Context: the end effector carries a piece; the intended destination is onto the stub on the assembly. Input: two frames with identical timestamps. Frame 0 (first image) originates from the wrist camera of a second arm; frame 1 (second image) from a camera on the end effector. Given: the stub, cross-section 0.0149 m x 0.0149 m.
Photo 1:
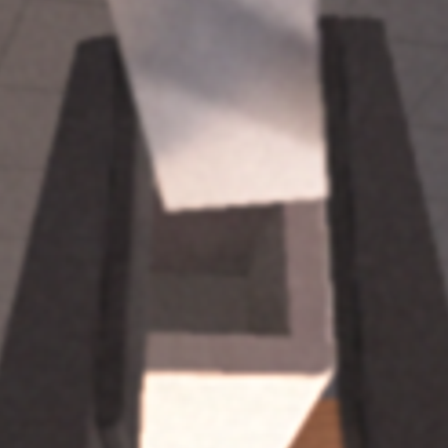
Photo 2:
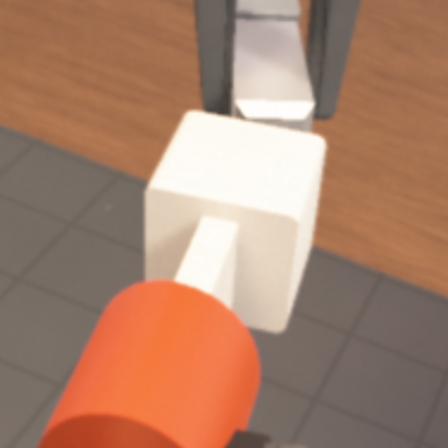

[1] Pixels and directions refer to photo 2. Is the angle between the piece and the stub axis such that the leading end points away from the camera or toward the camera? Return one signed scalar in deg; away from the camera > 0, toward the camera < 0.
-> 2
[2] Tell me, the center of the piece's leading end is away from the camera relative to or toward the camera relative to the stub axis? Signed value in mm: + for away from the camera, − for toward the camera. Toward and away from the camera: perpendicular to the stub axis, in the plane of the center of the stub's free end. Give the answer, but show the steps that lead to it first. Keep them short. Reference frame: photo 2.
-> Photo 2: leading end at (250, 183), stub at (272, 142)
Photo 1: leading end at (209, 260), stub at (250, 143)
Let g be the gap along the axis, d the offset away from photo 2's camera, and s the offset to the right in photo 2
s ≈ -5.2 mm
In photo 2 it looks 6.4 mm out along the axis: 0.54 g + 0.84 d + 0.02 s = 6.4
In photo 1 it looks 10.8 mm out along the axis: 0.52 g - 0.81 d + 0.27 s = 10.8
Solving: g = 17.8 mm, d = -3.7 mm
Final answer: -3.7
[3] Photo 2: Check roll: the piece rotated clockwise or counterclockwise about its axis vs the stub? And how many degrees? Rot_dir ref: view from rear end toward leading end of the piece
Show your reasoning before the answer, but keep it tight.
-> Across its leading end, its midline runs from (183, 169) to (317, 197)
Matched to the stub, that would run from (183, 170) to (318, 196)
So it's rolled about 1° clockwise
Final answer: Clockwise, 1 degree
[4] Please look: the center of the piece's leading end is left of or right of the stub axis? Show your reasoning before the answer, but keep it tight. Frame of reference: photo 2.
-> Leading end at (250, 183), stub at (272, 142)
Gap along the axis ≈ 17.8 mm
Pushed straight on, it lands at (243, 129)
Its miss has a component of 27.2 px left
Scale that way ≈ 5.23 px/mm
Offset = 27.2 / 5.23 = 5.2 mm
Final answer: Left
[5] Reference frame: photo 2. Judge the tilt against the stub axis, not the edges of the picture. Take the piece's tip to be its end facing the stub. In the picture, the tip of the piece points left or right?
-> right
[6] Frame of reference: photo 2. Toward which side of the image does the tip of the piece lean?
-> Right
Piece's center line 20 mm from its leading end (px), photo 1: (176, 341)
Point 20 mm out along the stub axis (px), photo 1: (268, 242)
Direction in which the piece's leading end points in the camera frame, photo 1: [0.28, -0.60, -0.75]
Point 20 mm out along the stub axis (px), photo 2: (282, 203)
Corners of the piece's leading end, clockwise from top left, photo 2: (185, 108), (326, 137), (309, 251), (181, 225)
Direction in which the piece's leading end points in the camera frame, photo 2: [0.20, -0.70, 0.69]
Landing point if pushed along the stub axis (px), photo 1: (188, 172)
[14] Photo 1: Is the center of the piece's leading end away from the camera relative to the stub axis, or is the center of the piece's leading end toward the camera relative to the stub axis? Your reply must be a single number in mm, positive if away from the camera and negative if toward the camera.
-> -1.6
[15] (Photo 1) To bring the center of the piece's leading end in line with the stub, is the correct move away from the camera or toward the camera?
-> Away
